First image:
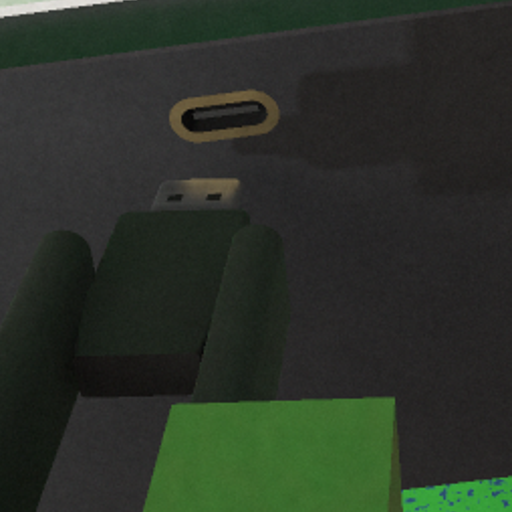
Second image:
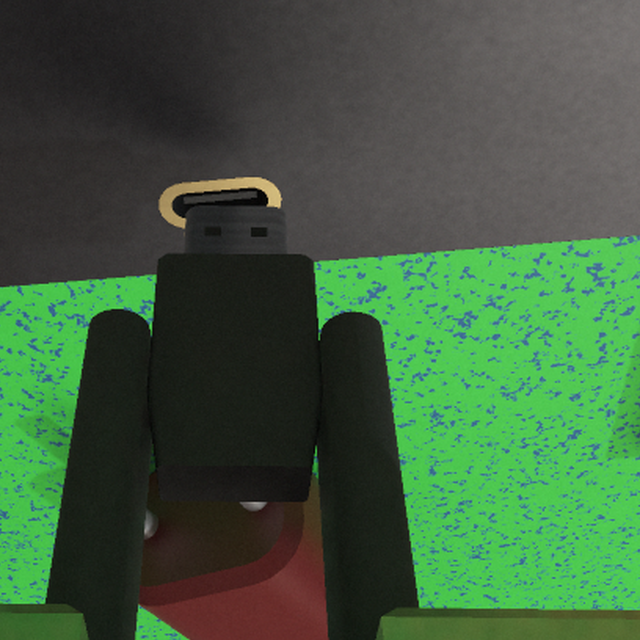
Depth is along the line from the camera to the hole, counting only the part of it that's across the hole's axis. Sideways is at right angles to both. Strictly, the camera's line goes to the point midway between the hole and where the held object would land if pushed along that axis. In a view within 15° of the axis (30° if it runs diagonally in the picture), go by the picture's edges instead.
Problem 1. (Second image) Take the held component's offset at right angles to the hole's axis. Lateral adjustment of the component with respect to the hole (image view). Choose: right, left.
Left
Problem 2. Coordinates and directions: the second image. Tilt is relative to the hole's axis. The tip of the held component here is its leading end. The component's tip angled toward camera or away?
toward
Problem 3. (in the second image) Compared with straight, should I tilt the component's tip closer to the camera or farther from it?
Farther from the camera.
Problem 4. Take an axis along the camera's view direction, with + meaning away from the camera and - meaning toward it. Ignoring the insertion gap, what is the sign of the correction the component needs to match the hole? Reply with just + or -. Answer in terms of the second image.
+
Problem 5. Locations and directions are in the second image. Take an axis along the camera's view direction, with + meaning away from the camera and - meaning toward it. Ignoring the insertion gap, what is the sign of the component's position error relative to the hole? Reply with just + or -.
-
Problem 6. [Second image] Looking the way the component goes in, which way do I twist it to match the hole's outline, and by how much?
Counterclockwise, 7.2°
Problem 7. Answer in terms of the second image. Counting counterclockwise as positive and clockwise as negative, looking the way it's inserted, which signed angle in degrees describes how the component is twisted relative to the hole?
-7.2°
